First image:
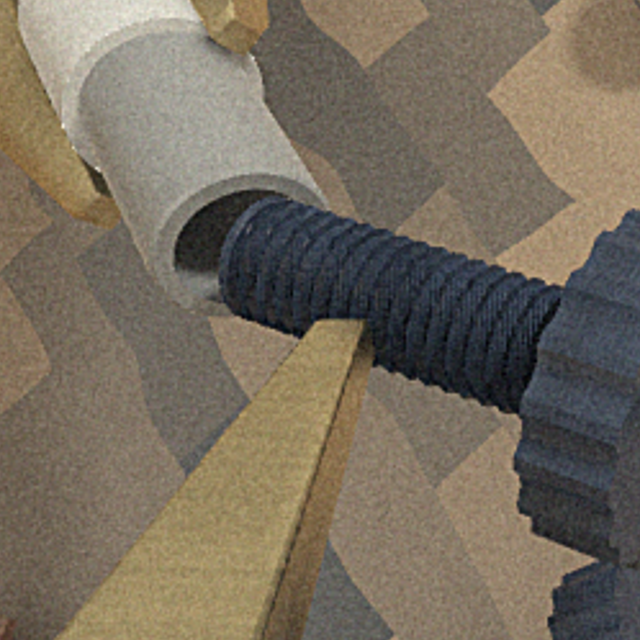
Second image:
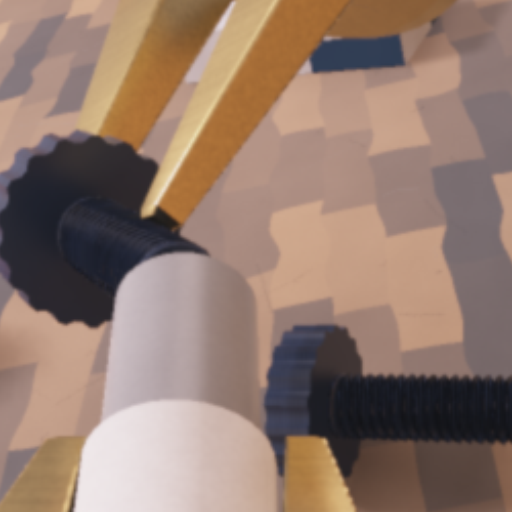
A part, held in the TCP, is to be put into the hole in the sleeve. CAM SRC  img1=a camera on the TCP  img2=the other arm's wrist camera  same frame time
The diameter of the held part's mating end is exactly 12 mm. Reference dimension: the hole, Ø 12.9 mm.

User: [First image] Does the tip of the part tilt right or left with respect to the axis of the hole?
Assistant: Left

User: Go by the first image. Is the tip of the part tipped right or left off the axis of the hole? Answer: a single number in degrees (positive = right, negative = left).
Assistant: -33.4

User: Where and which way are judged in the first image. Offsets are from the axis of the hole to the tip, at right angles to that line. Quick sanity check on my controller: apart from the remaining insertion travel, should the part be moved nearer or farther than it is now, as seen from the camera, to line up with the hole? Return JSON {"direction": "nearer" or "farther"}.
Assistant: {"direction": "farther"}
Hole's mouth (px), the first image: (246, 247)
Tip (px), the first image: (260, 257)
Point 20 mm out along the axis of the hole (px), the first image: (322, 385)
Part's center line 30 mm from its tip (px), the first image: (549, 355)
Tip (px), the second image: (178, 289)
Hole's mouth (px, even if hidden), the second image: (187, 308)
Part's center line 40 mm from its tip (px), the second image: (85, 229)
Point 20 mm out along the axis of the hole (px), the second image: (191, 211)
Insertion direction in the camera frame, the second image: [0.06, 0.74, -0.67]
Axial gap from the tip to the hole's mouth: 3 mm
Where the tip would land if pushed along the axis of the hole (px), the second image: (177, 306)
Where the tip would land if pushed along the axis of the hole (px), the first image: (249, 237)

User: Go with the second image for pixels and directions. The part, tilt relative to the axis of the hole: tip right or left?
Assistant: Right
